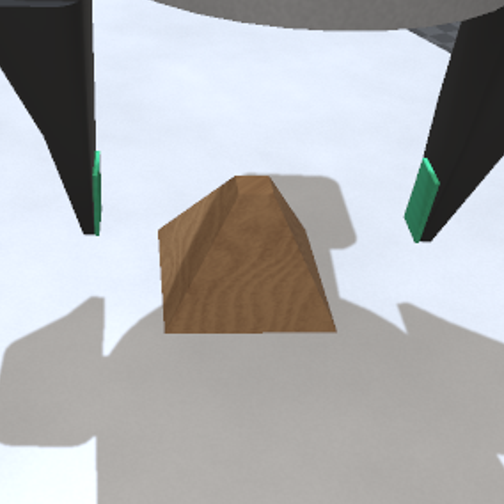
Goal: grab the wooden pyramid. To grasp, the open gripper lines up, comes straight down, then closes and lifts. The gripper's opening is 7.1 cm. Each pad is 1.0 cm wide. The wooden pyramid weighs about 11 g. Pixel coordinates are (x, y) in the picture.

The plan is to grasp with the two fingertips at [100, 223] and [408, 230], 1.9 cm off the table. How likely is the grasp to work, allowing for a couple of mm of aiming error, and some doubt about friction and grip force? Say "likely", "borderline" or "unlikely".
borderline
